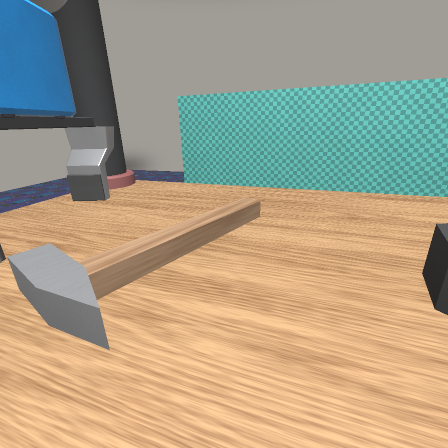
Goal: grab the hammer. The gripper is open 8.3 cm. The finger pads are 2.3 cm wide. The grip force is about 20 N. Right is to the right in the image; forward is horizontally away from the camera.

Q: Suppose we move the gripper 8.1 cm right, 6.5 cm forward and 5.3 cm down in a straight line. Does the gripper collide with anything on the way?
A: Yes.
